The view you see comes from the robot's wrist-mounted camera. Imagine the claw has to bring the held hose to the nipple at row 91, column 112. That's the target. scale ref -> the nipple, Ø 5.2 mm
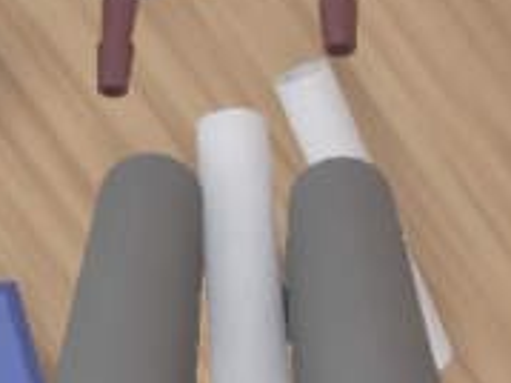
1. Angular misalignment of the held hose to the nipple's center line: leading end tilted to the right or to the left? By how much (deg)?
5° left
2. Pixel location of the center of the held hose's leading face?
[231, 123]
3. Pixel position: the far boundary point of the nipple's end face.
[112, 98]
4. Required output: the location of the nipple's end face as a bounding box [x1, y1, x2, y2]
[97, 84, 127, 98]
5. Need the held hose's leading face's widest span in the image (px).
71
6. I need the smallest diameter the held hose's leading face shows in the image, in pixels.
30
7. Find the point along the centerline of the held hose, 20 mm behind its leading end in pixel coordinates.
[242, 271]
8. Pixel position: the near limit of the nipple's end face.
[112, 84]
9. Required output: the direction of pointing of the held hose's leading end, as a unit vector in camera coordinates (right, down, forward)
[-0.08, -0.85, 0.53]
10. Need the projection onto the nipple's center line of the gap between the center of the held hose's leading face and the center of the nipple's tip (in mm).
4
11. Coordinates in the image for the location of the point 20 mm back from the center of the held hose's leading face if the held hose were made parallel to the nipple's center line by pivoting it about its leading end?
[228, 271]
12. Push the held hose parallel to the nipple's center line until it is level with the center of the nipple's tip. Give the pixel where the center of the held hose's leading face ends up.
[232, 97]
